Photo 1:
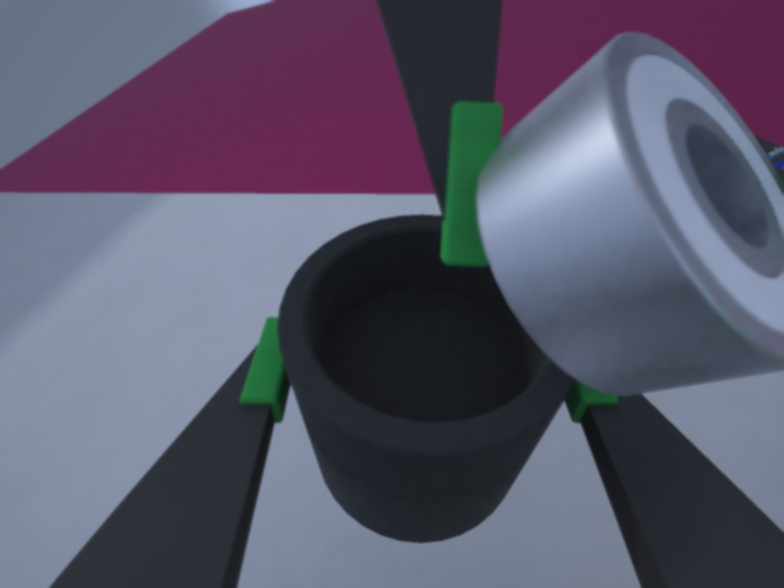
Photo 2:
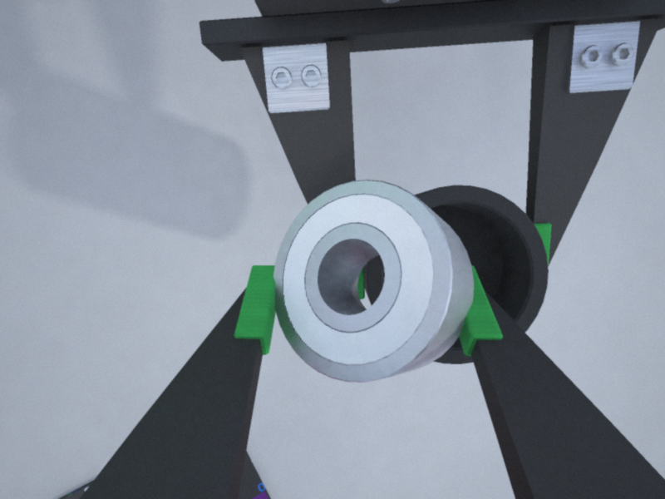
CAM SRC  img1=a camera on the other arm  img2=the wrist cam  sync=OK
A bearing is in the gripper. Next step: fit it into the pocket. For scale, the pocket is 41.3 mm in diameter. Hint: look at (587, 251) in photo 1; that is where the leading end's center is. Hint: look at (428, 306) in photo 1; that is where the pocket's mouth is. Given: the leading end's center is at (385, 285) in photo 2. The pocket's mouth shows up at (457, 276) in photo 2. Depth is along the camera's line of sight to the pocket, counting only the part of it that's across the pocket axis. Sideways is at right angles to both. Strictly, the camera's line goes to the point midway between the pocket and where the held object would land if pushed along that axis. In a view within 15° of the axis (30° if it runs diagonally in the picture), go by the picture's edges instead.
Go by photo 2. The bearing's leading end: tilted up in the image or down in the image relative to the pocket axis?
Down
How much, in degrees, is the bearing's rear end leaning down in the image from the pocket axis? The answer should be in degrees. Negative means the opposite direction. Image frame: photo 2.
-14
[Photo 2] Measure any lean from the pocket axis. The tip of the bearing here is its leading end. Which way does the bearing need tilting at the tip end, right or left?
Left
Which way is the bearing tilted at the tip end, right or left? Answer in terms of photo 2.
Right
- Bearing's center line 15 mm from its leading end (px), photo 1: (698, 198)
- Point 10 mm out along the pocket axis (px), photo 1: (432, 264)
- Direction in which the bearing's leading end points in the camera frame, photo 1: [-0.50, 0.34, 0.80]
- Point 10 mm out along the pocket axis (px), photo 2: (470, 282)
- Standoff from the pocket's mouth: 14 mm
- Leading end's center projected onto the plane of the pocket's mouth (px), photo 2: (379, 276)
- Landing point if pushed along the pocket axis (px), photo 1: (559, 313)
